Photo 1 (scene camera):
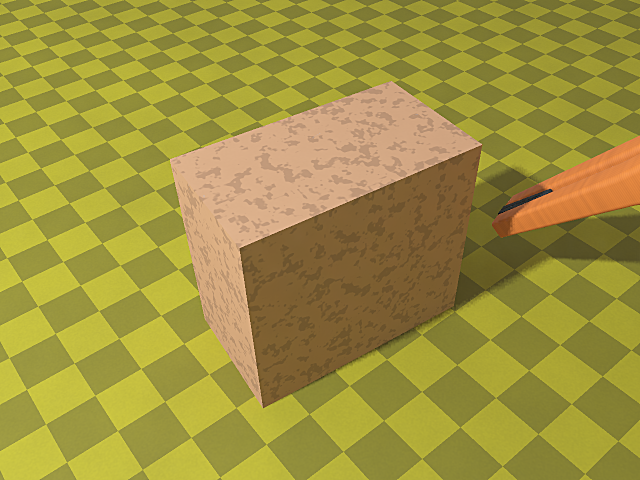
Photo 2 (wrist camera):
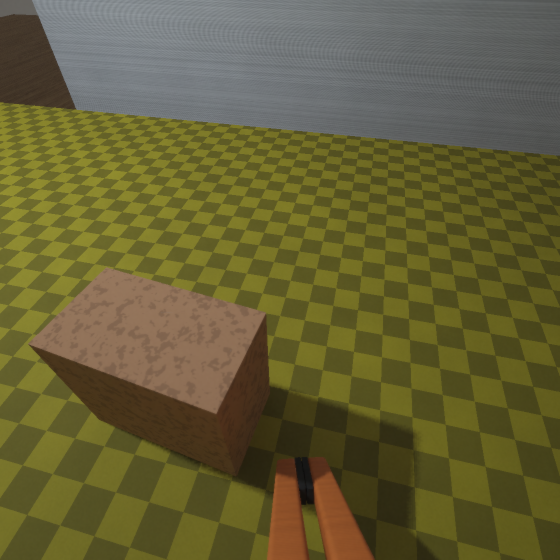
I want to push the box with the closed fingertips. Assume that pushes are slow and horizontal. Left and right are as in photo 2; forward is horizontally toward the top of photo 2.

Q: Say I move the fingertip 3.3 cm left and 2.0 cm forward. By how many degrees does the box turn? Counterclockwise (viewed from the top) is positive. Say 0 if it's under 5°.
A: 0

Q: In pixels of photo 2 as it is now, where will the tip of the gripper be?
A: (220, 413)

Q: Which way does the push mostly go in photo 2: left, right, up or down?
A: left

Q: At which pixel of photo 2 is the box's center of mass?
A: (172, 373)

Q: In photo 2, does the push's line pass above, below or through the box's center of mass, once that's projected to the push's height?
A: Through it

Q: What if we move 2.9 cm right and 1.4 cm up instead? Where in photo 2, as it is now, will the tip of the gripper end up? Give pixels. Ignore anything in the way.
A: (383, 452)

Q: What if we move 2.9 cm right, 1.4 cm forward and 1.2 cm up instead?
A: (376, 416)

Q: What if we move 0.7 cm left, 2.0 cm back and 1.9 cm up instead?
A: (284, 516)

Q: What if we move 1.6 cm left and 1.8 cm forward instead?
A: (261, 417)

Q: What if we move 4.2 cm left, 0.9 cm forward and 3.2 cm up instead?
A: (180, 404)

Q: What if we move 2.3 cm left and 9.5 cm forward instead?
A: (254, 284)
